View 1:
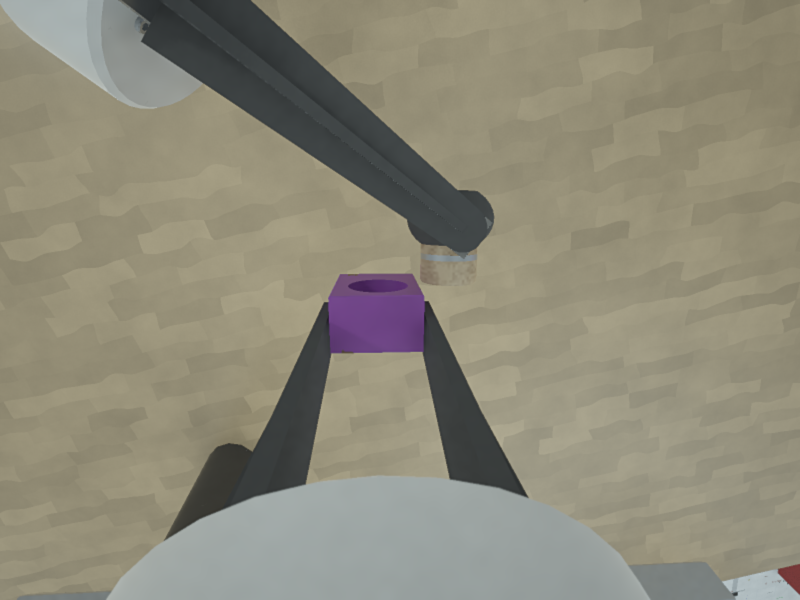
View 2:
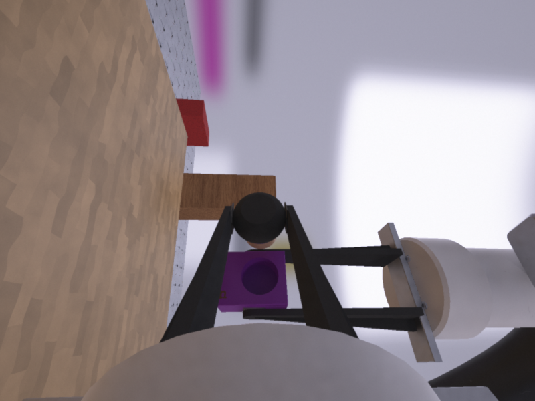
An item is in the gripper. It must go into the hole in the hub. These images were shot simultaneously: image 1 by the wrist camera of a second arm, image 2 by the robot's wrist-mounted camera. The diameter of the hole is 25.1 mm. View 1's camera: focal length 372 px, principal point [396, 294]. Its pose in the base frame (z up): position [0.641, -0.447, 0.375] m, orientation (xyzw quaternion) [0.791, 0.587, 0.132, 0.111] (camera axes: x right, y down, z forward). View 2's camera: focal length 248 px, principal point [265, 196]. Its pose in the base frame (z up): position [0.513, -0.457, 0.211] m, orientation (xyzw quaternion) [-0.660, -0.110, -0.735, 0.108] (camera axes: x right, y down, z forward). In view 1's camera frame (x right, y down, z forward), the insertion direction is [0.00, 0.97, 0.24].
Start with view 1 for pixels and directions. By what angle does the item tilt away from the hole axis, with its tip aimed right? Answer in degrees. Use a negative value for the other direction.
-0.1
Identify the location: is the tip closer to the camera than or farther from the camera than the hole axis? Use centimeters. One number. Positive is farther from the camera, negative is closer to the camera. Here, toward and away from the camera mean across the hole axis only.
0.18
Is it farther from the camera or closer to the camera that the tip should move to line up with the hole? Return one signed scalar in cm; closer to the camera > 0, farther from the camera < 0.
0.18
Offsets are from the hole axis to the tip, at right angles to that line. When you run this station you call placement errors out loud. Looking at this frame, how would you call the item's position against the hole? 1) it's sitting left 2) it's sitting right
2
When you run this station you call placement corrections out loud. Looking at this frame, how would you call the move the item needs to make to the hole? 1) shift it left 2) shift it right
1
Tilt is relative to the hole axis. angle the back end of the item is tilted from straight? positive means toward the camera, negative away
-1.6°
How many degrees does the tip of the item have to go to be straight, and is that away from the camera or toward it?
1.6°, away from the camera
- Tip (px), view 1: [447, 281]
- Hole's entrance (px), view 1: [378, 285]
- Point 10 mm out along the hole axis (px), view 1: [377, 261]
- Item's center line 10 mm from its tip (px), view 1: [448, 257]
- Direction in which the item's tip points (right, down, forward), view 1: [-0.01, 0.98, 0.21]
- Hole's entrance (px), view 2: [259, 275]
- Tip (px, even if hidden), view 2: [260, 234]
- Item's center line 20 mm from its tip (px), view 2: [259, 221]
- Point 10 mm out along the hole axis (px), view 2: [259, 270]
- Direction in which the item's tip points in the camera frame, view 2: [0.03, 0.57, 0.82]
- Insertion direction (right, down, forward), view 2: [0.00, 0.56, 0.83]
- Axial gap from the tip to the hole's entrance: 0.19 cm
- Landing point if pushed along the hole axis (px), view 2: [260, 235]
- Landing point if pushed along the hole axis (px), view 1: [447, 285]
